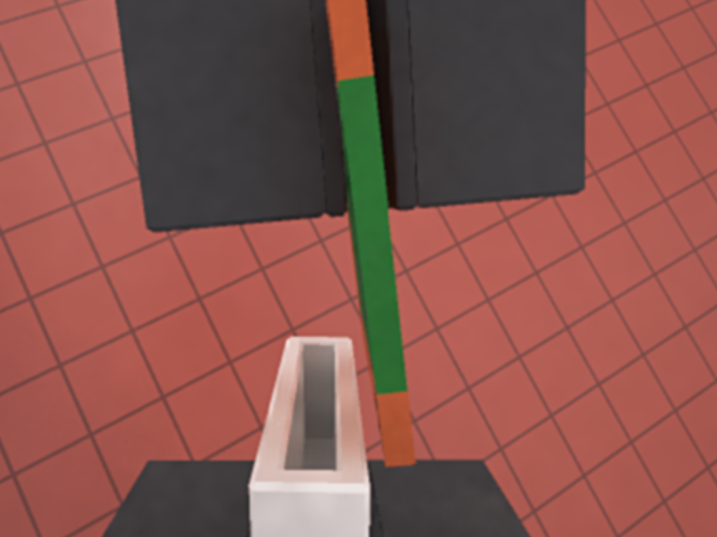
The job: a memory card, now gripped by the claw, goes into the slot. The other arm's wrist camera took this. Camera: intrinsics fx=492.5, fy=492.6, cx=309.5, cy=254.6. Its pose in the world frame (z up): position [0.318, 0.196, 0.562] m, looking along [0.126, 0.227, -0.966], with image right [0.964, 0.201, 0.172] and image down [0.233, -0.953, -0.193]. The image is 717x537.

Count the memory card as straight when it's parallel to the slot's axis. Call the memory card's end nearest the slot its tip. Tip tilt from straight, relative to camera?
3° away from the camera.
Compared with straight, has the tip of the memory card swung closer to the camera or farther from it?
farther
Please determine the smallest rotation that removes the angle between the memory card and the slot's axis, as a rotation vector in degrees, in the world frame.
[-1, 2, -7]
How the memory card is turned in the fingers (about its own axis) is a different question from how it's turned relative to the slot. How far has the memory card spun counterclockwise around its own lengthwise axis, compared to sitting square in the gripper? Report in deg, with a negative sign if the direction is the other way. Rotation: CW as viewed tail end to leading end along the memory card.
-7
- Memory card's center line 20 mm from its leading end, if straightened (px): (386, 169)
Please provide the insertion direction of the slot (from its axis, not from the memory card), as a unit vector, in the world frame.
[0.26, -0.90, -0.35]
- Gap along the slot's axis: 1 mm
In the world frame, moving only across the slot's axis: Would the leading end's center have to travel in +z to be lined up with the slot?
No
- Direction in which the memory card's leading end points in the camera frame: [0.14, 0.97, 0.21]
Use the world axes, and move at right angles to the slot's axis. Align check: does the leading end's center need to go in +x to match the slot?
No
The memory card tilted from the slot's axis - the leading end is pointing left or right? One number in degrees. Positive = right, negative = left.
7
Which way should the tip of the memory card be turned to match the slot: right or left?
Left
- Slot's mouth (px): (315, 388)
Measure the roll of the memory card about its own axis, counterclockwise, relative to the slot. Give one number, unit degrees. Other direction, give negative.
0
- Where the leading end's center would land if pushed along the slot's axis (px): (382, 393)
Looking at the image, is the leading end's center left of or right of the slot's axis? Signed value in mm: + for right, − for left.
6
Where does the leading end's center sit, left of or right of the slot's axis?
Right
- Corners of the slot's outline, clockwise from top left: (303, 341), (334, 342), (337, 467), (283, 466)
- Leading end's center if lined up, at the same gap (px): (315, 381)
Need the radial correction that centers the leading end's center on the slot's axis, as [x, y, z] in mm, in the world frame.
[-5.9, -0.8, -2.3]
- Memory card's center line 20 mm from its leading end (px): (357, 172)
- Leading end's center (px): (382, 386)
